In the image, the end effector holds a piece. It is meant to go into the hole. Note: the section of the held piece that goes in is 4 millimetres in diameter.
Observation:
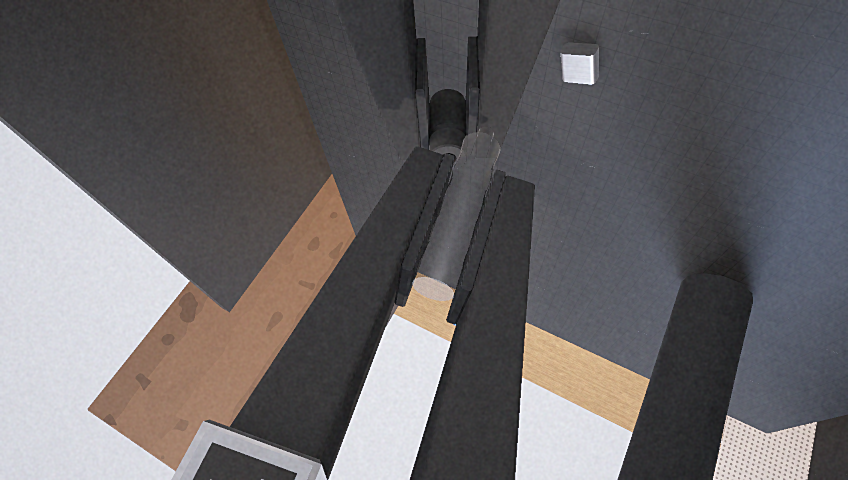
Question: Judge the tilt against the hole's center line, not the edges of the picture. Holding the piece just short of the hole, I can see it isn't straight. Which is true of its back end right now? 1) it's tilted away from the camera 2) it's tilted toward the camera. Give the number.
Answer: 2
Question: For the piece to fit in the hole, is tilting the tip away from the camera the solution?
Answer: No
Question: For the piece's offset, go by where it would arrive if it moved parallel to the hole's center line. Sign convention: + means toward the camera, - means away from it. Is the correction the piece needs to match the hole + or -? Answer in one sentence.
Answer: The correction is -.
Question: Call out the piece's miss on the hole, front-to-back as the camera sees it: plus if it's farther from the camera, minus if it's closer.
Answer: -11.5 mm
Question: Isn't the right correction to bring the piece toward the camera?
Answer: No
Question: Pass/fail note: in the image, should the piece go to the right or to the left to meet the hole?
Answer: To the left
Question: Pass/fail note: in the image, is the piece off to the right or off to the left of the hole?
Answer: Off to the right
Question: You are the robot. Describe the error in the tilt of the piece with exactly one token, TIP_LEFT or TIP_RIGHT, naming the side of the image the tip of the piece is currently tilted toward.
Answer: TIP_RIGHT
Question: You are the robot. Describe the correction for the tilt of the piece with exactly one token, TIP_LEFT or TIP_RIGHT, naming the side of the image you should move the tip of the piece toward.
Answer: TIP_LEFT
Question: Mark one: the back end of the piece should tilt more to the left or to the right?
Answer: right
